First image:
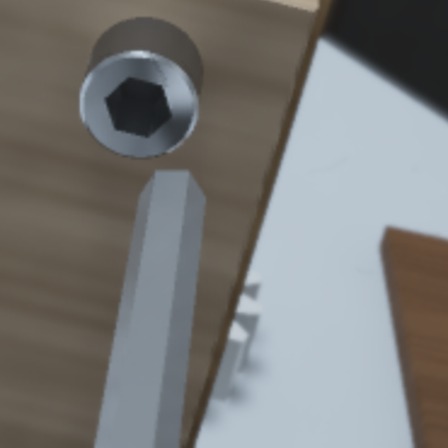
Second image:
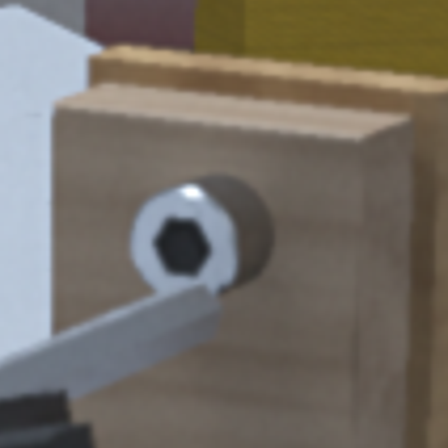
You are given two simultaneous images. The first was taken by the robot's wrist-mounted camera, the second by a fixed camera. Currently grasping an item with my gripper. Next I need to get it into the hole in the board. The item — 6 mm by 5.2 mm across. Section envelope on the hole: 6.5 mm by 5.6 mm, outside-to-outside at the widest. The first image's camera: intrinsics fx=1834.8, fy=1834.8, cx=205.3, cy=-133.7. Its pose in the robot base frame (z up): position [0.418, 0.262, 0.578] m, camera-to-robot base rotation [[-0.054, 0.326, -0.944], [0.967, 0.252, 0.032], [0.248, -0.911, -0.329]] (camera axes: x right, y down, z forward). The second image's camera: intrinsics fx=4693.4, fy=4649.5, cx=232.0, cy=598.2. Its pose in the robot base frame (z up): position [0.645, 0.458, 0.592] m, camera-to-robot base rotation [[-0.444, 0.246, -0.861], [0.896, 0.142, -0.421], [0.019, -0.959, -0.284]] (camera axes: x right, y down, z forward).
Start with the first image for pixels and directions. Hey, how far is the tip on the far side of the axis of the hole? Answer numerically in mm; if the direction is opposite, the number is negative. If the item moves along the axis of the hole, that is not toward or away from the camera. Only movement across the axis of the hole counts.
4.7

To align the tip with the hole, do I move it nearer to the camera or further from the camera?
nearer

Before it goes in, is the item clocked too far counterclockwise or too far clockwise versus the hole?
counterclockwise

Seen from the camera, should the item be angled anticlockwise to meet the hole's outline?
No

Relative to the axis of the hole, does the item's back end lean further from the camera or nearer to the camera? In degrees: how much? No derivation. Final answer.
0°
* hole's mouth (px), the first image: [138, 107]
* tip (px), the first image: [172, 194]
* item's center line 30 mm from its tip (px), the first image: [144, 393]
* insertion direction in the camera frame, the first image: [0.05, -0.33, 0.94]
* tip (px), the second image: [196, 311]
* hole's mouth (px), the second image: [182, 246]
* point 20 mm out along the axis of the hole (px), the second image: [79, 287]
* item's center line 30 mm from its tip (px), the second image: [38, 378]
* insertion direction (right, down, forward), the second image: [0.44, -0.25, 0.86]
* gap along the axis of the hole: 6.5 mm
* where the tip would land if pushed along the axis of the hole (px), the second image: [228, 297]
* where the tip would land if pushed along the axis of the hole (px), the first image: [177, 160]
